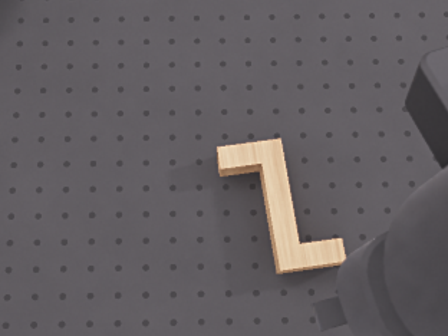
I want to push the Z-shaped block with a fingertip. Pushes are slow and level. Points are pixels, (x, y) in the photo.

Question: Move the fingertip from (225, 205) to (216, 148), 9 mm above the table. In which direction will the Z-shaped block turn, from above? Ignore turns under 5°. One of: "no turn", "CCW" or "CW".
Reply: CW
